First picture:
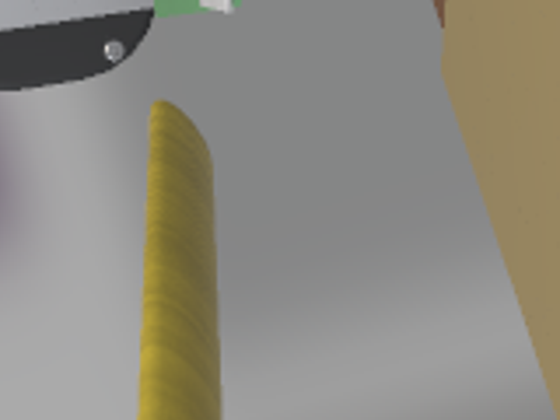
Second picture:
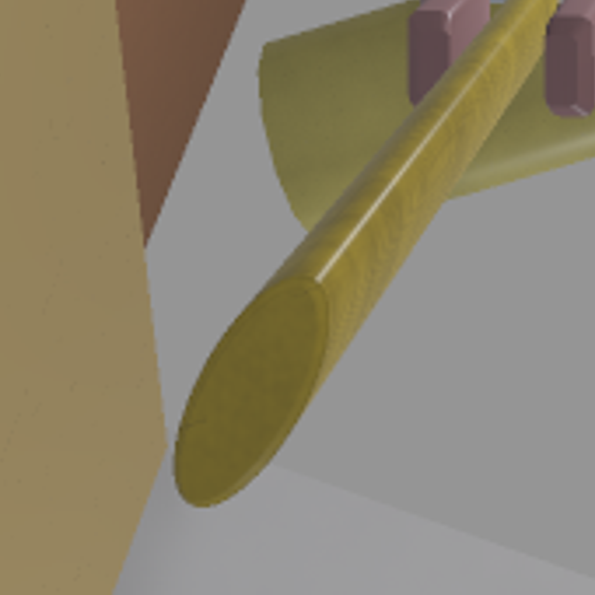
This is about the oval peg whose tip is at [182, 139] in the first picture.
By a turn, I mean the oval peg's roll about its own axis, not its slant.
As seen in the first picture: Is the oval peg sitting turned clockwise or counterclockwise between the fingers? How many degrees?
counterclockwise, 30°
